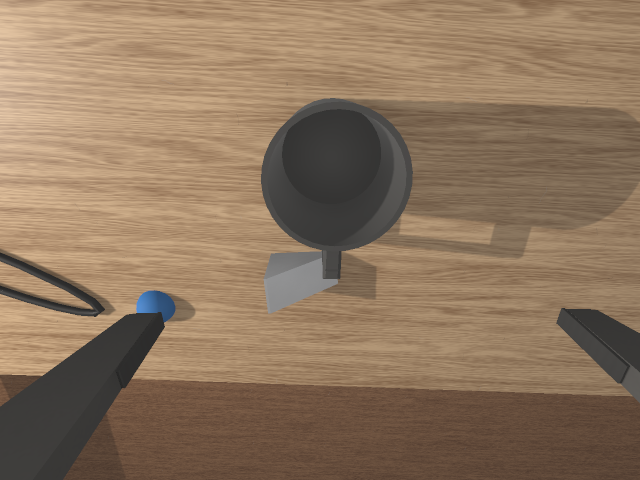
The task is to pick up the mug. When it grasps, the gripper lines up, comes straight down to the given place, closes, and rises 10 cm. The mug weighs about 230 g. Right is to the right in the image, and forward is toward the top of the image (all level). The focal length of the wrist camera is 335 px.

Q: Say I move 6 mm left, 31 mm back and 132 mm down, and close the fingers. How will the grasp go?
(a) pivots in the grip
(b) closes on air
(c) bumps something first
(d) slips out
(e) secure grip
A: e

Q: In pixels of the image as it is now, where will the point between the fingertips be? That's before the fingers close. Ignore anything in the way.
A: (326, 230)

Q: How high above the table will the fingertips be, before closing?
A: 68 mm
